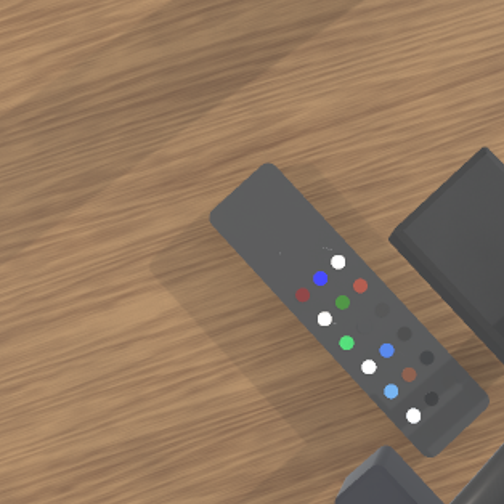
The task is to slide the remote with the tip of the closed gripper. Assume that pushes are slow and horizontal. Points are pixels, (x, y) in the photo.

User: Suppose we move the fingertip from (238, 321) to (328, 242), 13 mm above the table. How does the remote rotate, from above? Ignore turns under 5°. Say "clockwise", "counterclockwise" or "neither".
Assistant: clockwise
